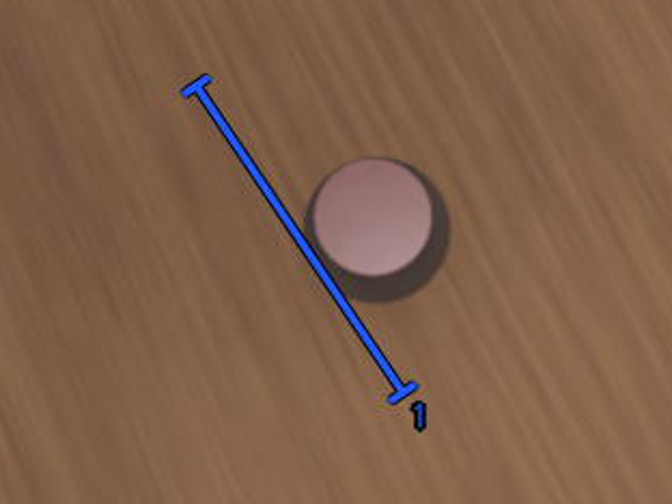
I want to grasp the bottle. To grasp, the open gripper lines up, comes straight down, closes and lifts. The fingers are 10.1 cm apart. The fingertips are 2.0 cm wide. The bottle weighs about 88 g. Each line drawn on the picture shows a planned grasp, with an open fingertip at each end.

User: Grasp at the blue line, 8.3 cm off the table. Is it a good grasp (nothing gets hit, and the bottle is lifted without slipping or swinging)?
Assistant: No.
